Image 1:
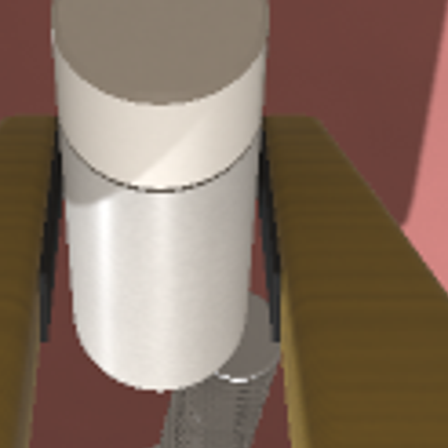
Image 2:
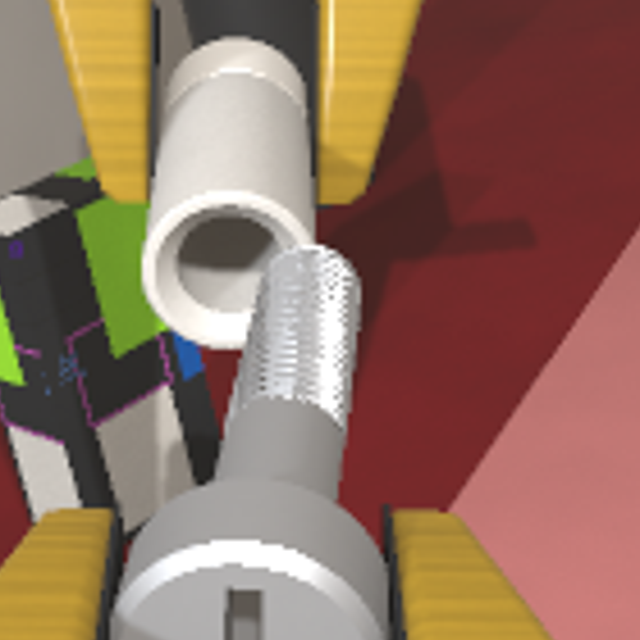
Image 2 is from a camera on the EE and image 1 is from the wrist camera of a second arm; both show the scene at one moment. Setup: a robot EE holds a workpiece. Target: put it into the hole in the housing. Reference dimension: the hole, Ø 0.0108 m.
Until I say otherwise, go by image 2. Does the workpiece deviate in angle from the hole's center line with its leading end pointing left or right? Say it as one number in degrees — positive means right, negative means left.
6
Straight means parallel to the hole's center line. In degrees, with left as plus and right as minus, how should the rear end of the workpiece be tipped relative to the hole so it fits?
-6°
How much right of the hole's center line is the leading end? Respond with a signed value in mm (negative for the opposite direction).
7.8
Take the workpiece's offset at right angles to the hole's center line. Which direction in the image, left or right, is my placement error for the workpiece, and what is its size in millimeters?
Right, 7.8 mm
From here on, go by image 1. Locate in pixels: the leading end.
[236, 331]
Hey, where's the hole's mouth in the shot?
[160, 305]
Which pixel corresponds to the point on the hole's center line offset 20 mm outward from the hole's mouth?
[160, 396]
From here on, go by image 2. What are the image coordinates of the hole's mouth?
[229, 273]
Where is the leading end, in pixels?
[310, 288]
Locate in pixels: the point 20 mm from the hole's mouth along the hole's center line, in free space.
[226, 373]
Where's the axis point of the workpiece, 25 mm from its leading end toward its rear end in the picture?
[287, 421]
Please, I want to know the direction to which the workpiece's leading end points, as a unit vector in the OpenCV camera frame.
[0.10, -0.33, 0.94]
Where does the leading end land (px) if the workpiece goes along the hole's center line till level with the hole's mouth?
[309, 269]
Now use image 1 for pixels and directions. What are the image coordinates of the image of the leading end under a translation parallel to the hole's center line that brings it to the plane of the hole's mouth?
[237, 310]
